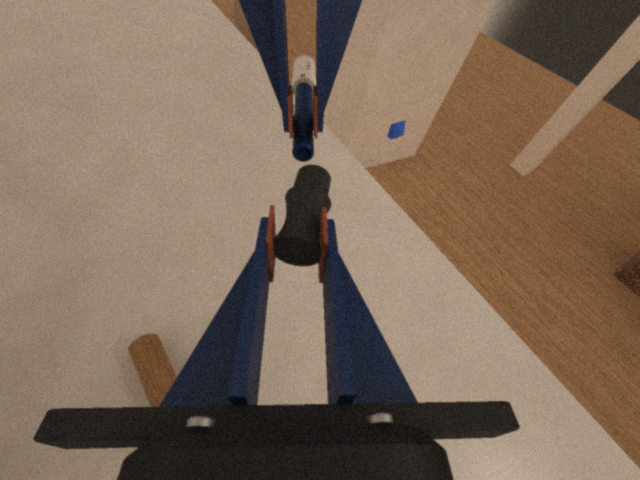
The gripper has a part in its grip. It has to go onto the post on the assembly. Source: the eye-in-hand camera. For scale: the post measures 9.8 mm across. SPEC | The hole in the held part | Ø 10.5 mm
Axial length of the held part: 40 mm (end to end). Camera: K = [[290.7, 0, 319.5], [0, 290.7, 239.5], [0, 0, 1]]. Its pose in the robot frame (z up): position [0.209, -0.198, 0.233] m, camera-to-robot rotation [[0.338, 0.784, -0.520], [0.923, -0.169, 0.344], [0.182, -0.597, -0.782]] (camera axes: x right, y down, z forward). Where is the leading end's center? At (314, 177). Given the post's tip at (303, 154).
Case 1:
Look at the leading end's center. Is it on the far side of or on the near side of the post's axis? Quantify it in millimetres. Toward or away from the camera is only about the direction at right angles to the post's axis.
far side, 5.0 mm
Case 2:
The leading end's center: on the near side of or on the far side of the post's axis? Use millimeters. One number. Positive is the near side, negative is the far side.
-5.0
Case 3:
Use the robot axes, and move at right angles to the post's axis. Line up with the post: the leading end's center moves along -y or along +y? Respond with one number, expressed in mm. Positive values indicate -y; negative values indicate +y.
5.2
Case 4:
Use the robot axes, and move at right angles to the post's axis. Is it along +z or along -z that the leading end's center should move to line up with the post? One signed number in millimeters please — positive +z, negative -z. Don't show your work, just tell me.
4.2
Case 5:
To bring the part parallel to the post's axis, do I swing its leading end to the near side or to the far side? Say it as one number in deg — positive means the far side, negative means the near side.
3.5
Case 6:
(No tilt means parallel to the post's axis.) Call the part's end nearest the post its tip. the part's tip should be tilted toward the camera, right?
no
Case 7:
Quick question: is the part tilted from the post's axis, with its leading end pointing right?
yes
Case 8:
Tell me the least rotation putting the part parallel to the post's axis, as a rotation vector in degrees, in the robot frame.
[-2, -5, 10]
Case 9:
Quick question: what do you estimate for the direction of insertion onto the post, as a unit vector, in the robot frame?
[-0.95, 0.32, -0.03]
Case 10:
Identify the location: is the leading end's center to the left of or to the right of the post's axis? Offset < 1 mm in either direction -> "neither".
right
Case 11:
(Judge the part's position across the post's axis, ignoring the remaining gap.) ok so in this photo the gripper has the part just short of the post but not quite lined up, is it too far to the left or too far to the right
too far to the right
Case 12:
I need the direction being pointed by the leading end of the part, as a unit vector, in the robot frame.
[-0.88, 0.48, 0.06]
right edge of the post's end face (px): (311, 154)
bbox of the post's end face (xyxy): [294, 146, 311, 161]
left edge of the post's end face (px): (294, 154)
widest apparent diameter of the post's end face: 17 px
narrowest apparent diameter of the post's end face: 14 px
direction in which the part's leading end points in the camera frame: [0.15, -0.80, 0.58]
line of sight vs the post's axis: 34.7°
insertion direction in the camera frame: [-0.03, -0.78, 0.63]
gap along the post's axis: 10.0 mm
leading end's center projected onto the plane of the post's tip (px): (313, 163)
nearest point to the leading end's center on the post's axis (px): (302, 168)
